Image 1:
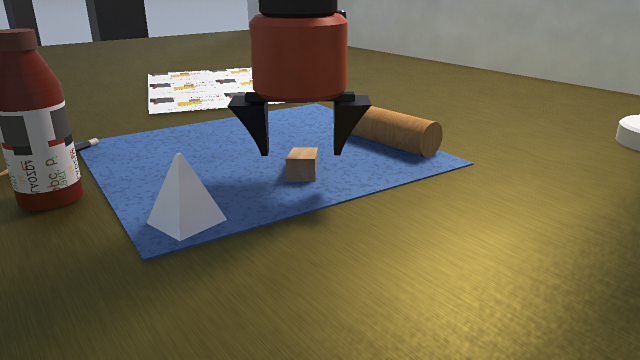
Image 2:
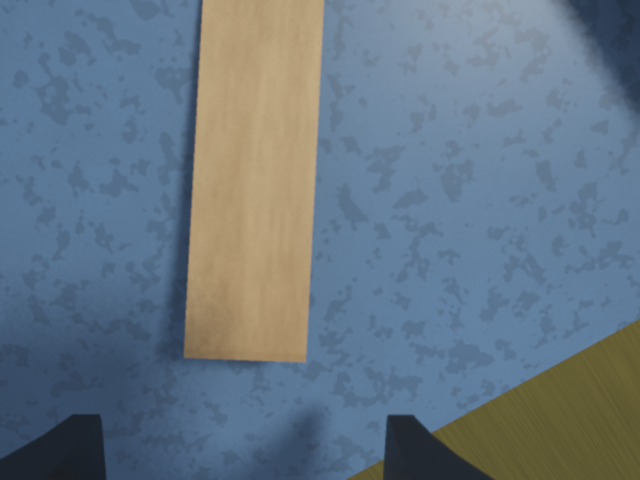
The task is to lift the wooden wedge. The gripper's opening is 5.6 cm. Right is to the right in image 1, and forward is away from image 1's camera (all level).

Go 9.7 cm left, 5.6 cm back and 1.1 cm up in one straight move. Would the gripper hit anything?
No
